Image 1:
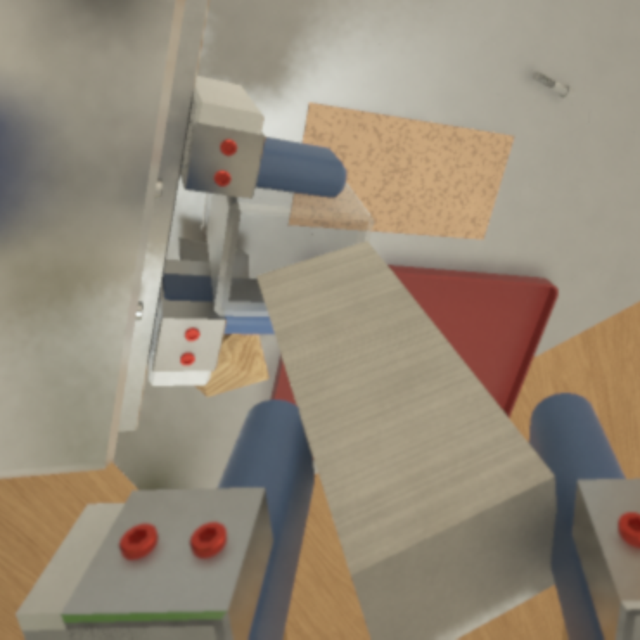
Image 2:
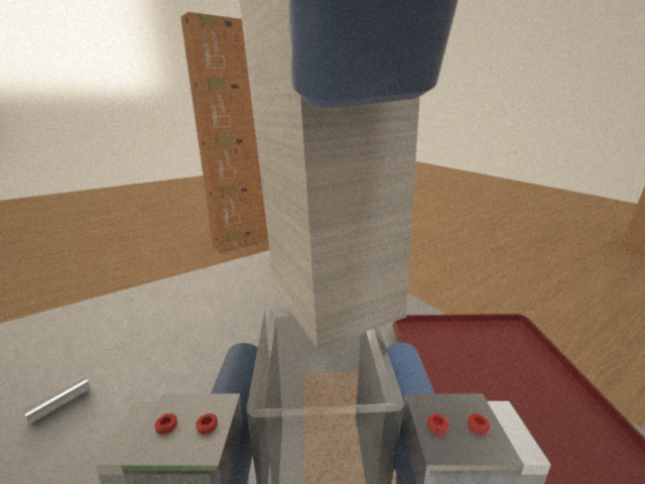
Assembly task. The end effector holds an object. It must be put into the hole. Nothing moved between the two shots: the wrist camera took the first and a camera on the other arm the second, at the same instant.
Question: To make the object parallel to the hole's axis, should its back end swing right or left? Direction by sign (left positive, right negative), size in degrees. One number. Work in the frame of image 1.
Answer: 2
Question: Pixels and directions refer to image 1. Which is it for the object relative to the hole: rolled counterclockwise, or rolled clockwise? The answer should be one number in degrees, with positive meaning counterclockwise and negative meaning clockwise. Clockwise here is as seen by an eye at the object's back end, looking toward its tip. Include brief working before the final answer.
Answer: Across its tip, its midline runs from [268, 314] to [375, 278]
Matched to the hole, that would run from [267, 294] to [375, 297]
So it's rolled about 23° counterclockwise
So: 23
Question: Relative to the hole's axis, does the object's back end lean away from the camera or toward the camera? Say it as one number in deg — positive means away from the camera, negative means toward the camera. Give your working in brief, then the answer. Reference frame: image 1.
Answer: If it were straight, the object would be seen about 34° from end-on
It's seen about 31° from end-on
Its back end leans 34 - 31 = 3° toward the camera, so its tip points away from the camera
So: -3
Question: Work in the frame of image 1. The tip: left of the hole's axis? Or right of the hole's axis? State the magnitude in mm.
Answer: right, 3.8 mm
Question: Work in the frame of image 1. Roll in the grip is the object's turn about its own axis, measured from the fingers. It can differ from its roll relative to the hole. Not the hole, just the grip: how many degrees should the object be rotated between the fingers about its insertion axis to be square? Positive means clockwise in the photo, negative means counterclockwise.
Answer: 8°
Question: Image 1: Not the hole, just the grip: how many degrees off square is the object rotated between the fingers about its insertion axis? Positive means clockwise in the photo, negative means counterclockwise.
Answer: -8°
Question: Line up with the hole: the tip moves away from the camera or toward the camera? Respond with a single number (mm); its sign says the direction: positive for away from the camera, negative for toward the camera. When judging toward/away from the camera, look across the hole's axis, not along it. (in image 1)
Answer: -6.2
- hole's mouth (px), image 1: [296, 264]
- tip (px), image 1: [323, 295]
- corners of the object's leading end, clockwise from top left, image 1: [256, 275], [367, 240], [382, 313], [280, 350]
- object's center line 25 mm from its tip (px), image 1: [348, 345]
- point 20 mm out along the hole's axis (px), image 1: [310, 301]
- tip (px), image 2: [334, 300]
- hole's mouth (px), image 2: [321, 348]
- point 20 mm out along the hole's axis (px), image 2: [322, 282]
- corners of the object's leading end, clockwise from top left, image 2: [274, 287], [345, 267], [405, 316], [317, 349]
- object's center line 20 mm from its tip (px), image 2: [331, 231]
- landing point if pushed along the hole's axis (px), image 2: [333, 332]
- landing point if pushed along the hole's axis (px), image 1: [315, 277]
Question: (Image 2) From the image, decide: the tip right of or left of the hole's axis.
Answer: right
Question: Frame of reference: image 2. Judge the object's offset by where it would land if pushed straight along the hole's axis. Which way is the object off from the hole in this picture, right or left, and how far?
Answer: Right, 3.1 mm
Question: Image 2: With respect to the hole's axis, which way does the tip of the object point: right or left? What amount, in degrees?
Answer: right, 3°
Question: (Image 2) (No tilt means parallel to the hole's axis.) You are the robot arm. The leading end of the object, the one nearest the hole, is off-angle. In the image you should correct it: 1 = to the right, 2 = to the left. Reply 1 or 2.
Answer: 2
